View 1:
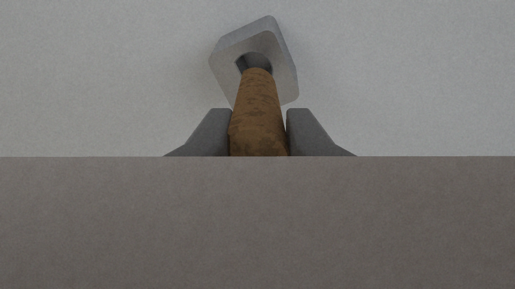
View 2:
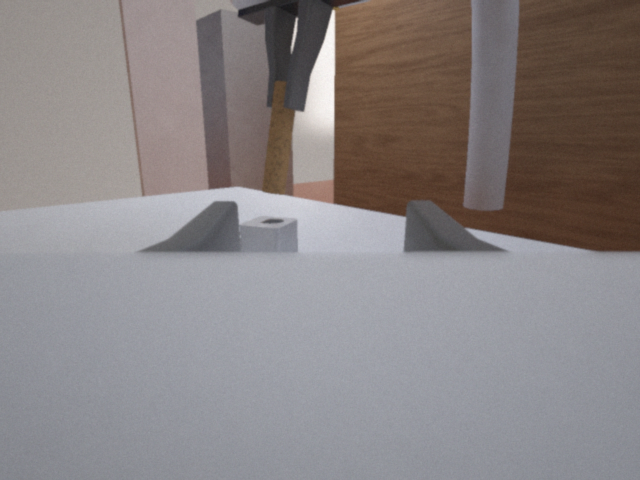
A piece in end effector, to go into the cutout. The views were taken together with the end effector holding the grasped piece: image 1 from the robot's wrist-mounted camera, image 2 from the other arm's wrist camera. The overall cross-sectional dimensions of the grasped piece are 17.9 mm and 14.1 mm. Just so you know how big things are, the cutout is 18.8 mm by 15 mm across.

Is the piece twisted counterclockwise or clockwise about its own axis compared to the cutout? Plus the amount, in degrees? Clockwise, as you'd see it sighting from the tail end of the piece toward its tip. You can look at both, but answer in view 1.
24 degrees clockwise

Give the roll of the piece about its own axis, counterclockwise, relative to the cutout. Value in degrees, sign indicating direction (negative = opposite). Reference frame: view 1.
-24

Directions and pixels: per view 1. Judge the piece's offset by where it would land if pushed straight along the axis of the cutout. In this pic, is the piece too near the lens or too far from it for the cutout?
Too near

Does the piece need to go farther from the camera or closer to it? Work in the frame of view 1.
Farther from the camera, by 1.0 mm.

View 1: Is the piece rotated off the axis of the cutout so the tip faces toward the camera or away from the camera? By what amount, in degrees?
10 degrees away

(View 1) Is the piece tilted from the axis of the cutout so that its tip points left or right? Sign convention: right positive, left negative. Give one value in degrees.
-1
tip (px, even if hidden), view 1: (255, 88)
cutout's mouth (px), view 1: (252, 72)
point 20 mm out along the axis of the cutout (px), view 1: (249, 87)
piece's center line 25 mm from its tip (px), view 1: (254, 102)
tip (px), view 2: (273, 193)
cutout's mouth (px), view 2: (271, 220)
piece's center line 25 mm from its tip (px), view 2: (277, 160)
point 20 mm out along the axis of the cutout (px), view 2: (270, 196)
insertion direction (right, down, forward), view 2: [0.00, 0.97, 0.26]
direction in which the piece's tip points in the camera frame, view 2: [-0.15, 0.97, 0.18]
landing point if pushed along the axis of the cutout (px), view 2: (274, 221)
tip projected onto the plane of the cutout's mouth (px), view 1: (257, 71)

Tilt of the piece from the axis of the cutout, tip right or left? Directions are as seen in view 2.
left

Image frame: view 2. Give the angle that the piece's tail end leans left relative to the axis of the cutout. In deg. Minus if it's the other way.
-9

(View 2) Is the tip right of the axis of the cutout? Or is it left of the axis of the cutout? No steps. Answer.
right
